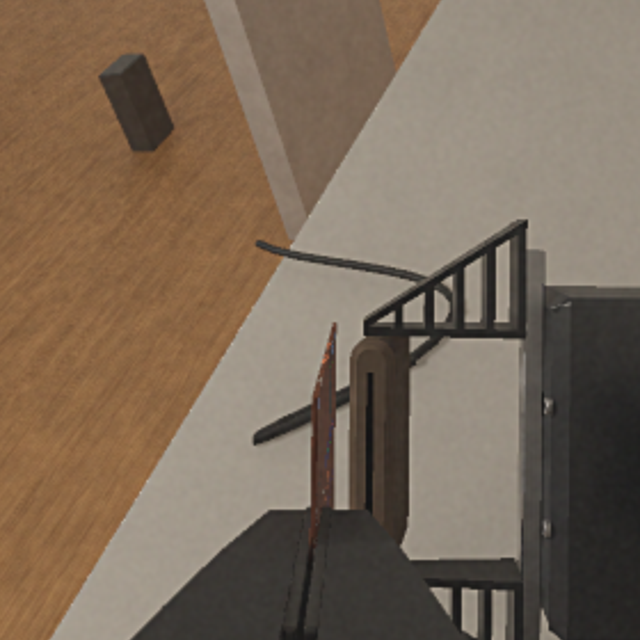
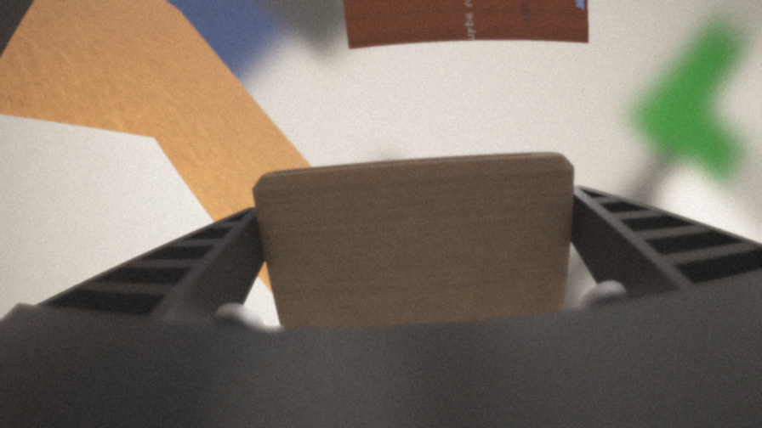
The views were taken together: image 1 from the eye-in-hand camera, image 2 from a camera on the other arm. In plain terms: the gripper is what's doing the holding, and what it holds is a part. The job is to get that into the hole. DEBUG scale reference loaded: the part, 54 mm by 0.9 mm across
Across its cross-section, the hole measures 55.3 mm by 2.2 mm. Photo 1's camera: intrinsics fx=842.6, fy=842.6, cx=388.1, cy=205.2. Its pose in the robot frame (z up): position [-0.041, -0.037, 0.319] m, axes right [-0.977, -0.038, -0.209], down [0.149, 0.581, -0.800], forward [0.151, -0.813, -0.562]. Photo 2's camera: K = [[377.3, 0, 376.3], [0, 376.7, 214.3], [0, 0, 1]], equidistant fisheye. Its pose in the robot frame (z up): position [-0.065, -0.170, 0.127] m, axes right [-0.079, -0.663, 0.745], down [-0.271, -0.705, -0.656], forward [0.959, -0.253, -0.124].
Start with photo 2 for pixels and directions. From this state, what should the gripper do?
Tilt the part's rear end 10° away from the camera, pivoting on its tip. Shift the part 17 mm left and 6 mm towards the camera. Then guide it straight in.
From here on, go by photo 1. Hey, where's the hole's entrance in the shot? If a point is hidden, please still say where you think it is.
(369, 472)
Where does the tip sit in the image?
(333, 429)
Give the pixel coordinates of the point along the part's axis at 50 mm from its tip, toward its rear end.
(324, 496)
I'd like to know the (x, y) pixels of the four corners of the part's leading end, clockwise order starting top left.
(333, 327), (336, 328), (334, 532), (330, 532)
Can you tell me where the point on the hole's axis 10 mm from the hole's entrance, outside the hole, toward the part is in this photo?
(362, 483)
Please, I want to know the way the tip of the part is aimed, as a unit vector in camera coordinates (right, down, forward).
[-0.03, 0.01, 1.00]
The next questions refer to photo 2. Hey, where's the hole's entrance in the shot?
(401, 161)
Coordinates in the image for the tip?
(474, 40)
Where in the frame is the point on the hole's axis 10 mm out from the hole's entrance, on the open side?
(397, 113)
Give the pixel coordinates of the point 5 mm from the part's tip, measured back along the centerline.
(473, 18)
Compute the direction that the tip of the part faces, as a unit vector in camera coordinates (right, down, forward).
[0.10, 0.89, 0.45]
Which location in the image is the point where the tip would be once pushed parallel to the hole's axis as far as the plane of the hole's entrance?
(482, 153)
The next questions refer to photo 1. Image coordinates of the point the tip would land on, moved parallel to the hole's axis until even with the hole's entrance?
(352, 407)
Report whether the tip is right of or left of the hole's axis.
Left
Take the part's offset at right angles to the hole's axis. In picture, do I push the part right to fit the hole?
Yes
